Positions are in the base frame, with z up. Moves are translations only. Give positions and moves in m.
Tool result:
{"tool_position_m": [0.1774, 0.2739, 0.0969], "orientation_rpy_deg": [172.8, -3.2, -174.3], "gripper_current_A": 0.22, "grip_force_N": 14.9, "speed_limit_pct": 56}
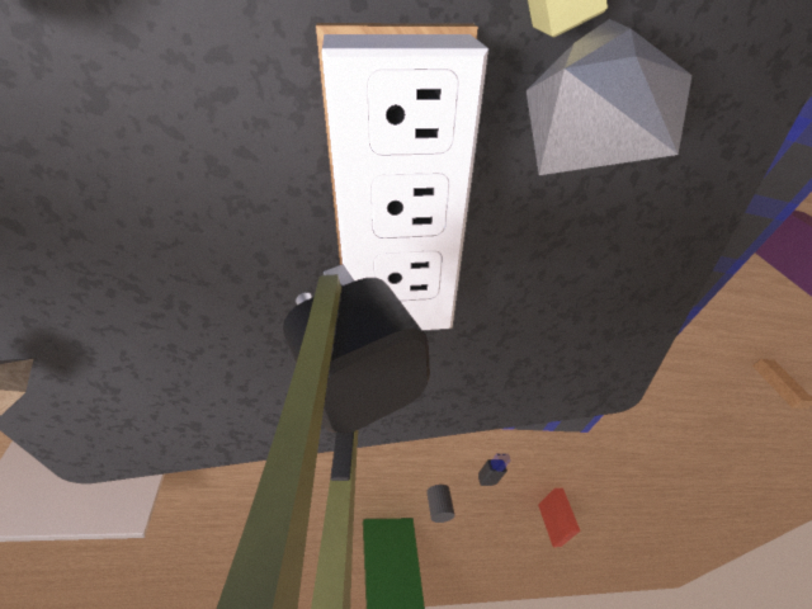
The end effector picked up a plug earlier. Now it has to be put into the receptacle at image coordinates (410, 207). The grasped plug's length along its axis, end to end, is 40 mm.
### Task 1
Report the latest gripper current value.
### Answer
0.22 A

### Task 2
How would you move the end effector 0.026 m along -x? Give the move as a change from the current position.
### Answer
[-0.0260, 0.0000, 0.0000]

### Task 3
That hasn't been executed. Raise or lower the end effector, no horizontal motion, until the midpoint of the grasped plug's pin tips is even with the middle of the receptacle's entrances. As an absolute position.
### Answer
[0.1774, 0.2739, 0.0490]
